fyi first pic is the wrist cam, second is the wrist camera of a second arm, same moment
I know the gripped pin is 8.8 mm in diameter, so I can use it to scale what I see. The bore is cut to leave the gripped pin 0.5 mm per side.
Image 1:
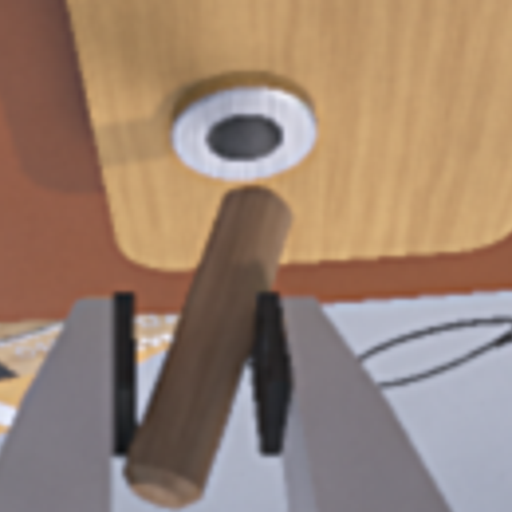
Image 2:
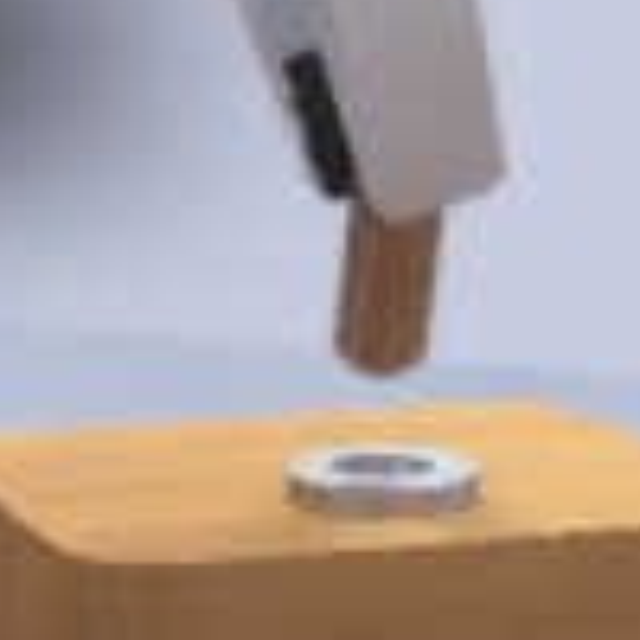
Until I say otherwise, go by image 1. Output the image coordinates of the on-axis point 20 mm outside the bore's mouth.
[256, 277]

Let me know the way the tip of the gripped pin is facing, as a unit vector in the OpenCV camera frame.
[0.33, -0.78, 0.53]

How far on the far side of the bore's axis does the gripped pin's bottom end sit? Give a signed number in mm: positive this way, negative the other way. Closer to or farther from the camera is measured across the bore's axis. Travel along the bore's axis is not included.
-0.1

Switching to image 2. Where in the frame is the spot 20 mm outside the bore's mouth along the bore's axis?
[385, 253]

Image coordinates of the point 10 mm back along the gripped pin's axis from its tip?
[389, 266]

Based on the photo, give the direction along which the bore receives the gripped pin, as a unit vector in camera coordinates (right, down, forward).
[-0.01, 0.99, 0.10]

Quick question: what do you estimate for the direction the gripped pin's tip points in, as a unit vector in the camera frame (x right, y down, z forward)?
[-0.11, 0.90, 0.41]

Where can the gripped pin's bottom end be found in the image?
[377, 361]

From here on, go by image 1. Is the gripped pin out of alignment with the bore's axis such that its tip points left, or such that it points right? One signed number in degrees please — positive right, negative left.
19

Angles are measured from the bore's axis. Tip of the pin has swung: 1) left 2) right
2

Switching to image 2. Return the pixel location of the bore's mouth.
[382, 464]

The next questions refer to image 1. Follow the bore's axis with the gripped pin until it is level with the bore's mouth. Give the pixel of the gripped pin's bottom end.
[254, 137]

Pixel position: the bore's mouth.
[244, 138]

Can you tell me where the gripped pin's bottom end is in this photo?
[260, 200]

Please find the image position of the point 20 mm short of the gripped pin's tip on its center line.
[211, 343]

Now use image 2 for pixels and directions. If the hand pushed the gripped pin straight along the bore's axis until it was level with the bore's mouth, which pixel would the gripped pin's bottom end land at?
[376, 462]
